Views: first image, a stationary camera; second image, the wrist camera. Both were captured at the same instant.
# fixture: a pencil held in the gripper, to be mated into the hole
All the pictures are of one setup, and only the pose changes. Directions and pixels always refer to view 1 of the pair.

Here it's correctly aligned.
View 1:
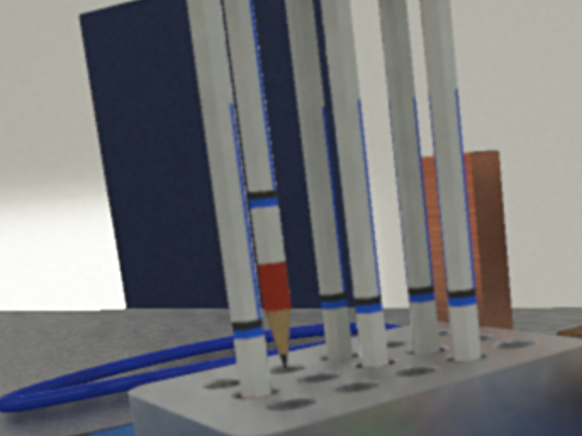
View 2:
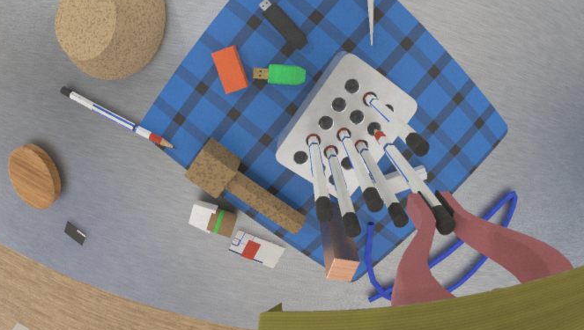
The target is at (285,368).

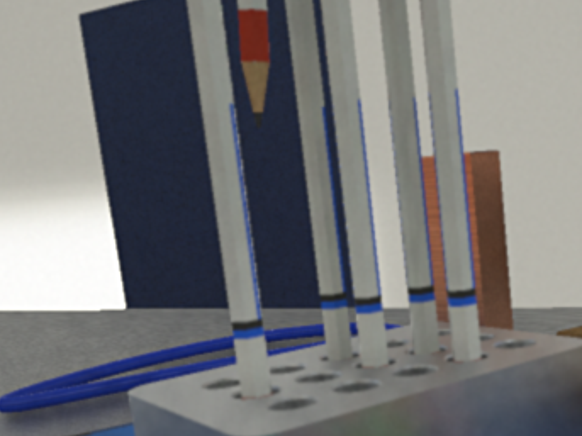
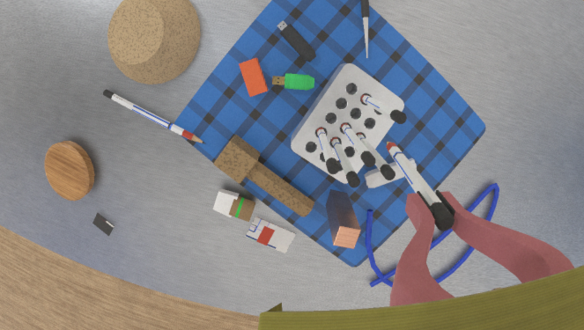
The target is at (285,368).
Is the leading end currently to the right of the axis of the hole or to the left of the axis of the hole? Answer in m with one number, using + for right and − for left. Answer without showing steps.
0.0010
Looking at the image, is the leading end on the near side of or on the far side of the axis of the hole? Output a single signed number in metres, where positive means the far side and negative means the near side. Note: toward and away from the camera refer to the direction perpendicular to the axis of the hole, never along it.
0.0026
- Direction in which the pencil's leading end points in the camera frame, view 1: [0.01, 0.98, 0.20]
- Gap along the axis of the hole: 0.0588 m

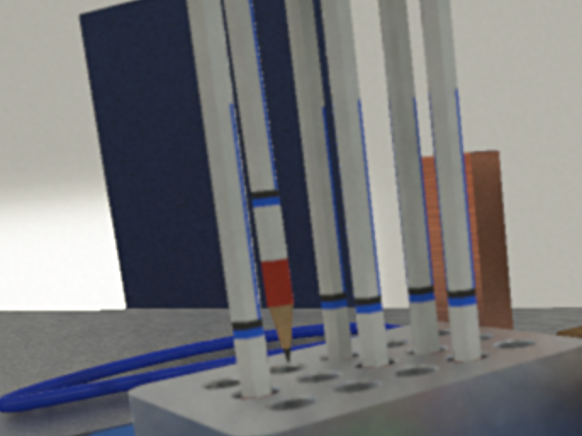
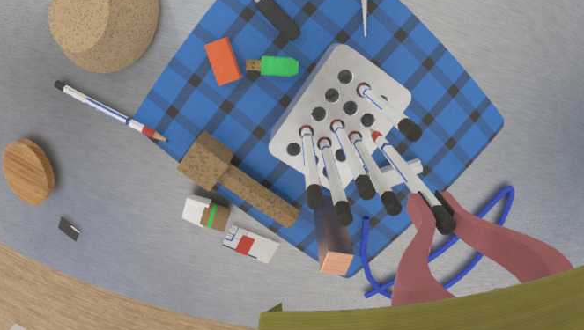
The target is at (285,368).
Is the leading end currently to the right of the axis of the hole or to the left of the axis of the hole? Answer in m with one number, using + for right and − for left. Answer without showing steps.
0.0010
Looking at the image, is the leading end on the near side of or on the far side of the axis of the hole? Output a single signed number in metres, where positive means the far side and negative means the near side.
0.0071
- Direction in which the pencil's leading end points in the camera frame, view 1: [0.11, 0.98, 0.17]
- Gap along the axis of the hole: 0.0002 m

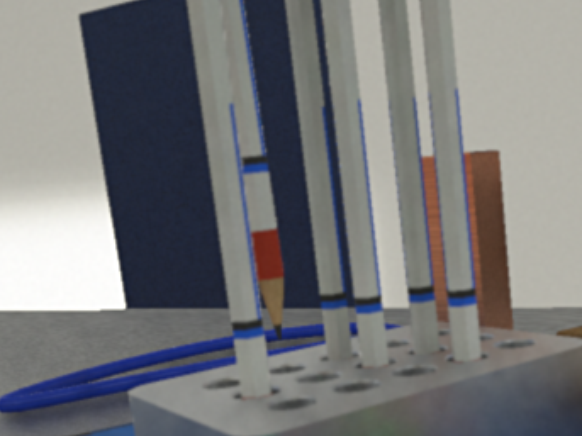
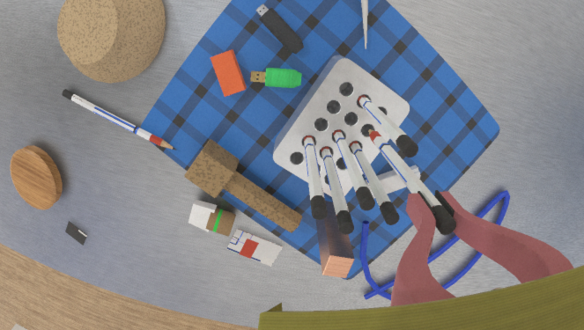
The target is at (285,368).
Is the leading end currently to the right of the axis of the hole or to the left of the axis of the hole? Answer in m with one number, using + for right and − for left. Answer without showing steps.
-0.0005
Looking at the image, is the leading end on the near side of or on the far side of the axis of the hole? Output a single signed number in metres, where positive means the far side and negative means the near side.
-0.0038
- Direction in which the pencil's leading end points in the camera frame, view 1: [0.12, 0.98, 0.17]
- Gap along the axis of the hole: 0.0082 m
